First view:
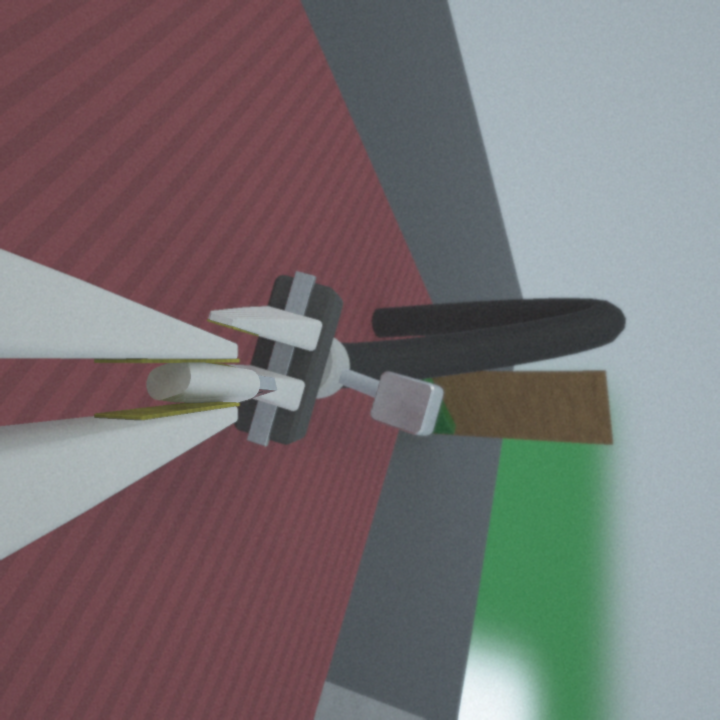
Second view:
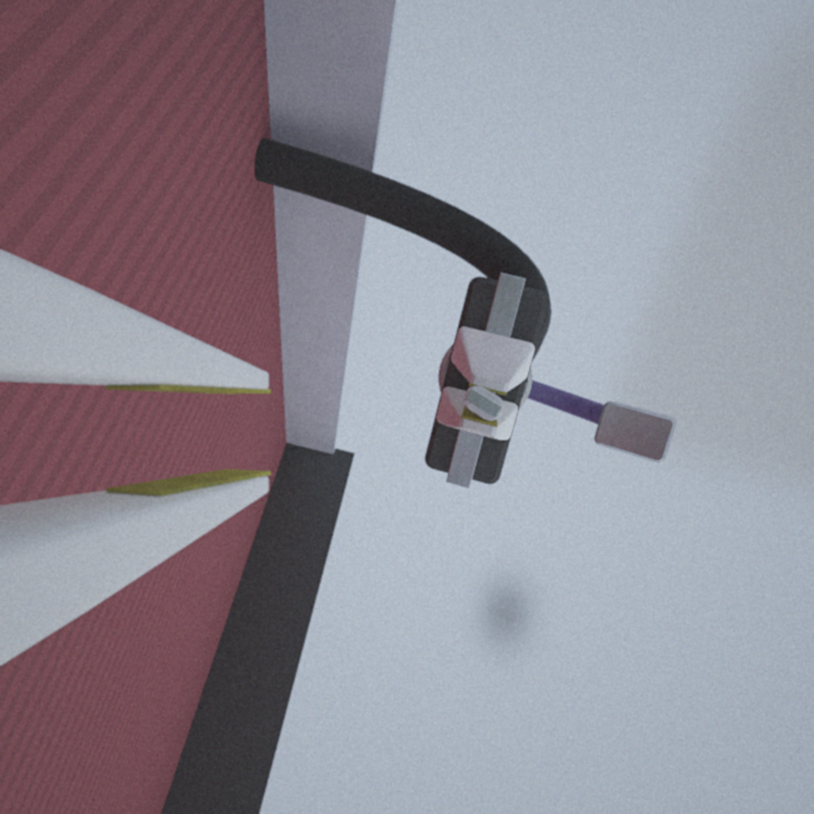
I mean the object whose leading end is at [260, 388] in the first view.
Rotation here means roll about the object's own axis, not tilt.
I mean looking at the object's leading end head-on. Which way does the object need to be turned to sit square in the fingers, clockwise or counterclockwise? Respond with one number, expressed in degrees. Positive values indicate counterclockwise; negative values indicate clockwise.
+17
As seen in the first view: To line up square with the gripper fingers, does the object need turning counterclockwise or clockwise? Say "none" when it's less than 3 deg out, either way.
clockwise
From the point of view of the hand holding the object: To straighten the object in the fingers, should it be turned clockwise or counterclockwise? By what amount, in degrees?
17 deg clockwise
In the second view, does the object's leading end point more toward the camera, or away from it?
toward
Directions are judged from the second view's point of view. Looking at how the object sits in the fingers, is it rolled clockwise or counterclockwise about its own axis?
clockwise
